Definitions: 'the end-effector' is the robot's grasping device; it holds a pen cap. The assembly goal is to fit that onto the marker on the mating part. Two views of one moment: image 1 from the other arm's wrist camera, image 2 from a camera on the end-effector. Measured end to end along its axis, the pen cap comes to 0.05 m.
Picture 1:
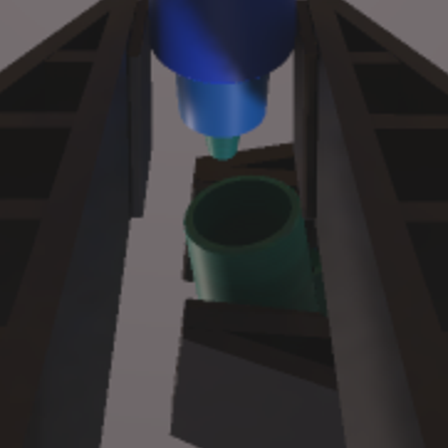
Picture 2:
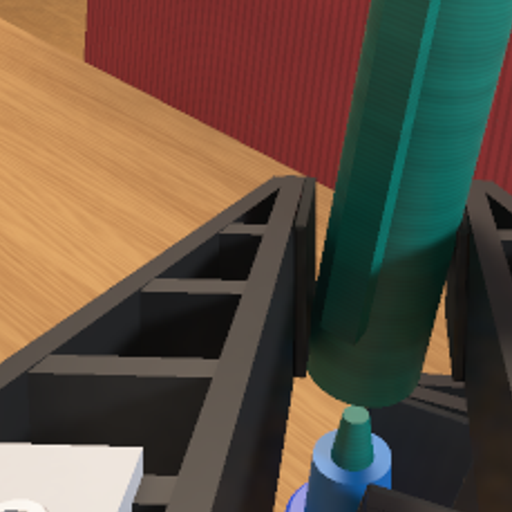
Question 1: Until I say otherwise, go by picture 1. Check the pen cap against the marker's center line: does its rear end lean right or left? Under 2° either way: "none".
Right
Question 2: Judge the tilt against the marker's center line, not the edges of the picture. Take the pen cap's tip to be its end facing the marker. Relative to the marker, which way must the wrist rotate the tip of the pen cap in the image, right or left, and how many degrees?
Right, 9 degrees
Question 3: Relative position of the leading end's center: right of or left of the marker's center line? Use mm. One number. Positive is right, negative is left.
+2
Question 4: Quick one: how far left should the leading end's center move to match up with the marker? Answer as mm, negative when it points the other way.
+2
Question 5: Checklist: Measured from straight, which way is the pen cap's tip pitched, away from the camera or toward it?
The tip is pitched 6° away from the camera.
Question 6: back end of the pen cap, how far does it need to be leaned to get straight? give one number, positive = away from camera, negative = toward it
+6°
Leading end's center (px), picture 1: [241, 211]
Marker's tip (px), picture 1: [222, 149]
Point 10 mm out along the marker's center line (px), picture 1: [222, 219]
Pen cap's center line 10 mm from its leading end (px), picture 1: [255, 283]
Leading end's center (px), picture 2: [362, 361]
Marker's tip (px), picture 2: [355, 414]
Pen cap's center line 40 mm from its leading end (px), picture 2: [433, 46]
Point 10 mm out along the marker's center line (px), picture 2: [362, 339]
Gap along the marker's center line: 9 mm
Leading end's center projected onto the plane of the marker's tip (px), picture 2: [356, 427]
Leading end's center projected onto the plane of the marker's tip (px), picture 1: [242, 150]
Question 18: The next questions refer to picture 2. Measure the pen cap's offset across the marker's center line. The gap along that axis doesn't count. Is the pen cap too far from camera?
No
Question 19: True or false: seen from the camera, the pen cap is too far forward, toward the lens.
True
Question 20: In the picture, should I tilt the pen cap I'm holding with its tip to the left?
No
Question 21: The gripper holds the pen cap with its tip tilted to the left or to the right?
The tip is tilted to the left.
